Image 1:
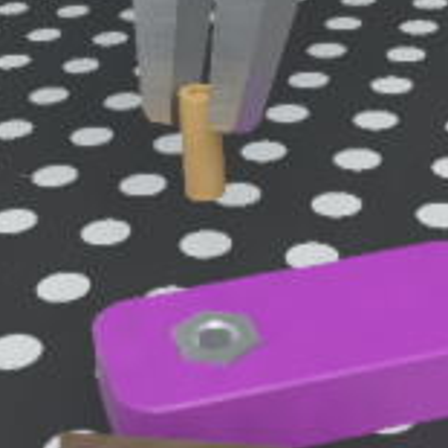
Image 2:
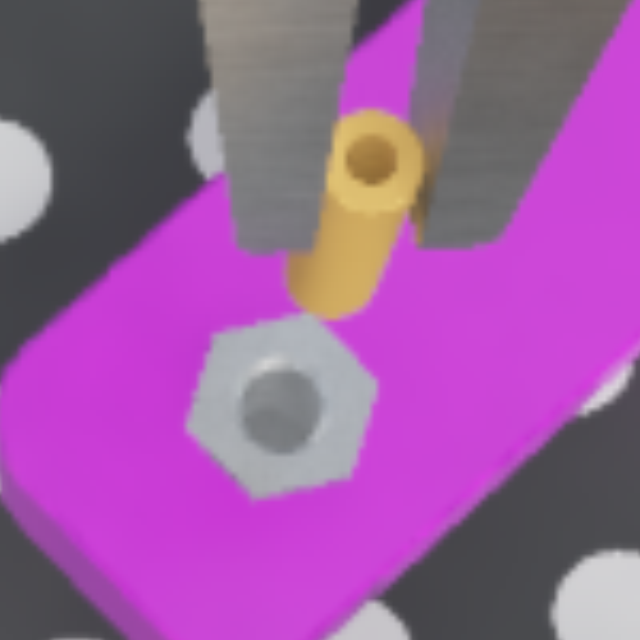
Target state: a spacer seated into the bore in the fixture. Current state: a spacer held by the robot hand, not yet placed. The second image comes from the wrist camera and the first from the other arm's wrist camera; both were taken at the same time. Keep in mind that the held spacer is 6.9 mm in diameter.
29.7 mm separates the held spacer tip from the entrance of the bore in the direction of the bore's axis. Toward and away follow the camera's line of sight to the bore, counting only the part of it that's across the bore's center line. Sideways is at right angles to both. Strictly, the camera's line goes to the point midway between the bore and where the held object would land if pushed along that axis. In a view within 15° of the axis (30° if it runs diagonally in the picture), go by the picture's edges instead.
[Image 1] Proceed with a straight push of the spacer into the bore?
Yes. It's lined up and straight, so guide it straight in.
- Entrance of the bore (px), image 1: [214, 335]
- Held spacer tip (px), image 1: [205, 191]
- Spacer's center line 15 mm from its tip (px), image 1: [200, 112]
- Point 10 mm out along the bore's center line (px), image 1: [211, 288]
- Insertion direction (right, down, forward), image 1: [0.09, 0.90, 0.42]
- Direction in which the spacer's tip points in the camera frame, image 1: [0.09, 0.90, 0.42]
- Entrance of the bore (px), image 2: [282, 404]
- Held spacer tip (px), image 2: [330, 273]
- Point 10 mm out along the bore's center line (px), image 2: [297, 365]
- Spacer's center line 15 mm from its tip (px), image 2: [362, 185]
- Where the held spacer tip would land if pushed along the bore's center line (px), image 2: [282, 404]
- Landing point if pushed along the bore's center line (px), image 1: [214, 335]
